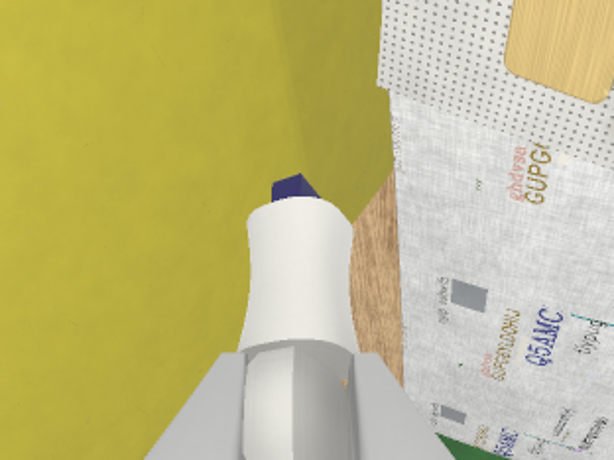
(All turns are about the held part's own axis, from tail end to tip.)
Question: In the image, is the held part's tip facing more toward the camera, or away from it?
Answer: Away
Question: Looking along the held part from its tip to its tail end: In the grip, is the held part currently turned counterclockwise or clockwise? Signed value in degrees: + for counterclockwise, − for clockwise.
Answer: -28.5
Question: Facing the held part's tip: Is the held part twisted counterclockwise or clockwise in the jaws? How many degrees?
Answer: Clockwise, 28.5 deg
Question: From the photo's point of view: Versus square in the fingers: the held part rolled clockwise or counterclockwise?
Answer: Counterclockwise
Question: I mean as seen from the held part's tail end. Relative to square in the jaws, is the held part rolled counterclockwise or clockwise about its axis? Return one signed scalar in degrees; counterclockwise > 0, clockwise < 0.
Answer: +28.5
